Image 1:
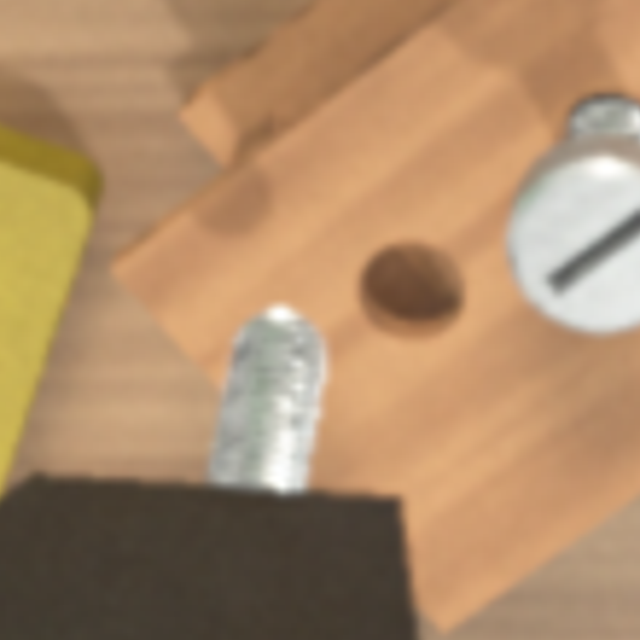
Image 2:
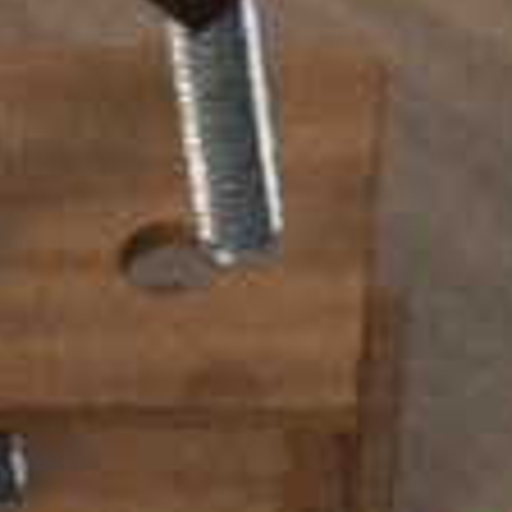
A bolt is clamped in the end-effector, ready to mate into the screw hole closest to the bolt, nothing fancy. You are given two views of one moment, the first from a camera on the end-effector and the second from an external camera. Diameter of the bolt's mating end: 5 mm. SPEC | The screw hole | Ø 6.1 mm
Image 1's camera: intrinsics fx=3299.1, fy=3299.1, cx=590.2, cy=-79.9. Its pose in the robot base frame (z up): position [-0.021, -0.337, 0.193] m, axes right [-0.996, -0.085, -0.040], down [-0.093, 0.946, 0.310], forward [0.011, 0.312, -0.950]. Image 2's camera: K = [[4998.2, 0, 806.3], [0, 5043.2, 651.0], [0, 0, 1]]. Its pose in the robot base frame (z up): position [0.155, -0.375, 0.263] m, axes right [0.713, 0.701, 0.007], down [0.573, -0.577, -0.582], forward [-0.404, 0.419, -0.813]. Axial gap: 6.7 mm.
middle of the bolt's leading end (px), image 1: x=279, y=348
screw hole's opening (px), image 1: x=411, y=291
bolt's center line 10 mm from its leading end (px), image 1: x=263, y=440
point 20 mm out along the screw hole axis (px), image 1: x=375, y=459
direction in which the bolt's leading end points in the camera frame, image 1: [-0.01, -0.34, 0.94]
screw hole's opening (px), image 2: x=166, y=258
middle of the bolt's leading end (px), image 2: x=238, y=235
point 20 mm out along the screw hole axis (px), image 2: x=133, y=35
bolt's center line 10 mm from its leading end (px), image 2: x=222, y=116
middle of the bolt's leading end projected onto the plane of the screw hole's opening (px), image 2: x=248, y=306
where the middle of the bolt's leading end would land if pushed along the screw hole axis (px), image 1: x=295, y=296
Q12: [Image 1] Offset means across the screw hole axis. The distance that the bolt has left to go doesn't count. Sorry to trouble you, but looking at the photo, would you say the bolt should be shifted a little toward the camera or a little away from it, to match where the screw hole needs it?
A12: toward
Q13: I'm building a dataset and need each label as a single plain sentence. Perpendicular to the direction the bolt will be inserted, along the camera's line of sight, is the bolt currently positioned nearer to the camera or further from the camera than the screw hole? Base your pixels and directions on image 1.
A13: It is positioned further from the camera.
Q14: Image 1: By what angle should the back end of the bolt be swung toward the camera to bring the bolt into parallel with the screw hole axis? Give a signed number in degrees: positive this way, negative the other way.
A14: 1
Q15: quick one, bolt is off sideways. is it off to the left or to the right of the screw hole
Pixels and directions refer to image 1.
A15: to the left
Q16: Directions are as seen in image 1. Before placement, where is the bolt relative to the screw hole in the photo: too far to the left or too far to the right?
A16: It's too far to the left.
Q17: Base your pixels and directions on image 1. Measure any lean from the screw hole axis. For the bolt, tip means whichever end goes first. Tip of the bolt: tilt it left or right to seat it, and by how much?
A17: Right by 3°
